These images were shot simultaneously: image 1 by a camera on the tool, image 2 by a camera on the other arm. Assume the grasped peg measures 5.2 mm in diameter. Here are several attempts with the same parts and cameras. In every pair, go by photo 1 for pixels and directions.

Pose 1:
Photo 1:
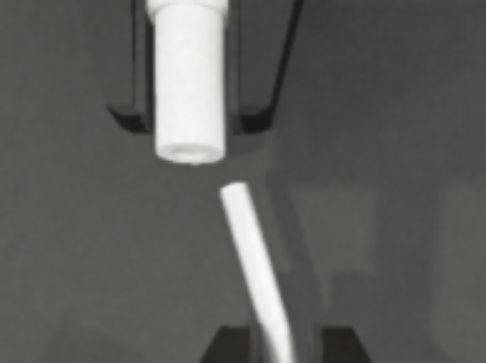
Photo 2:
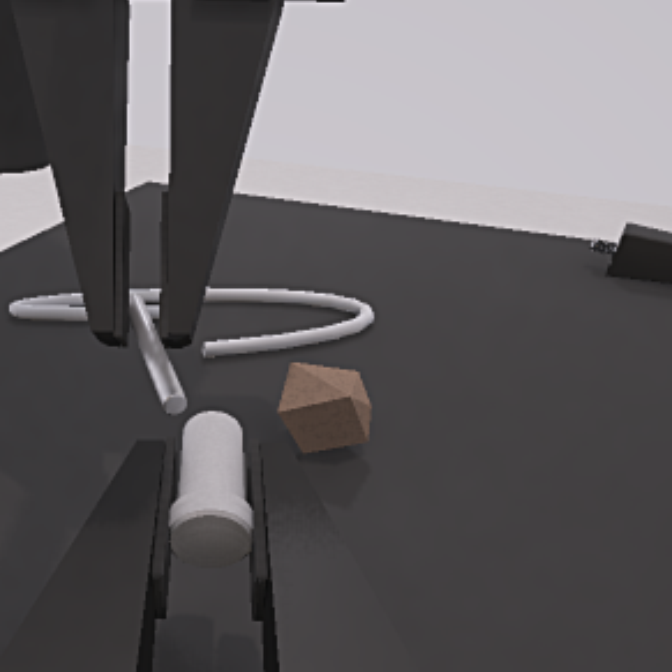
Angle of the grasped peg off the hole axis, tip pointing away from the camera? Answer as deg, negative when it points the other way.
2
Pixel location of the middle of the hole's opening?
[190, 153]
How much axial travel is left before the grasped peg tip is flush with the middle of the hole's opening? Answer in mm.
7 mm

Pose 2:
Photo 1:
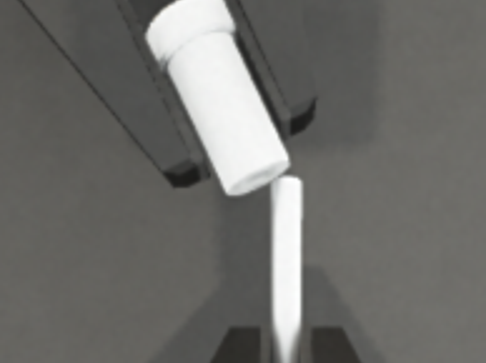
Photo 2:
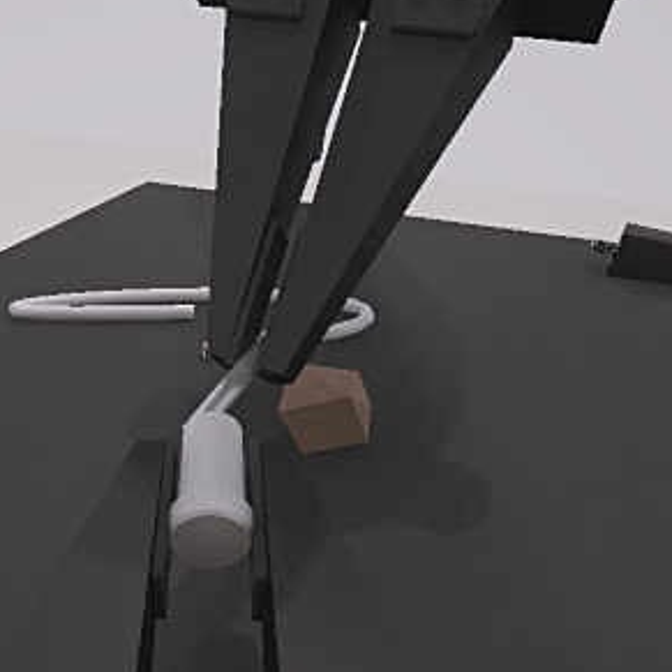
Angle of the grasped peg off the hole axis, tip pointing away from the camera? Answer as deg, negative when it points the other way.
4
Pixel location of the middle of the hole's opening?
[258, 178]
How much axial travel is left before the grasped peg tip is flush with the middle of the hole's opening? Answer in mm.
2 mm

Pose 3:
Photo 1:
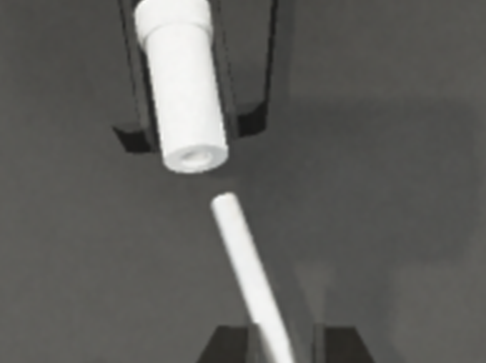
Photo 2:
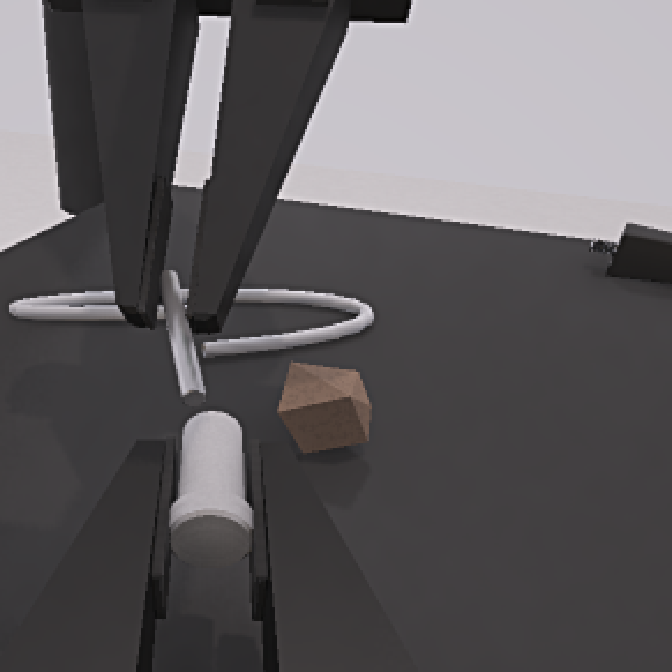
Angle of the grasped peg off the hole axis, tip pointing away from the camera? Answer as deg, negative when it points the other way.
8
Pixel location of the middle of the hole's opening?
[196, 158]
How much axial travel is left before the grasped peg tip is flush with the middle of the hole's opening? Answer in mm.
10 mm

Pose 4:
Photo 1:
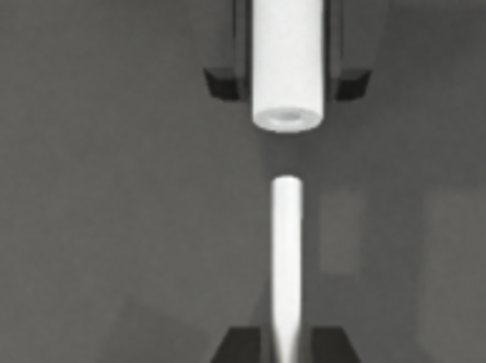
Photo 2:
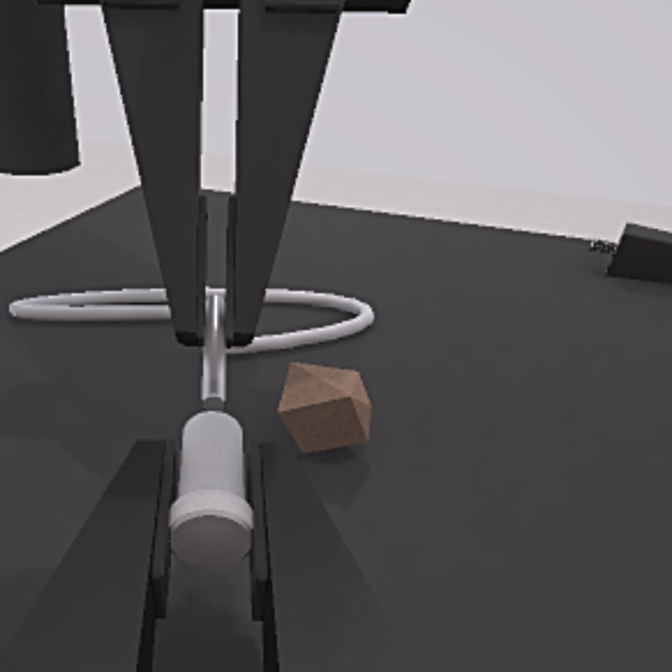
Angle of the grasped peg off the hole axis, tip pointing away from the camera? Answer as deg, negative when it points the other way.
0
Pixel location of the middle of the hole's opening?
[287, 119]
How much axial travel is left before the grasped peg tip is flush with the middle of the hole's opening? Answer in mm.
11 mm
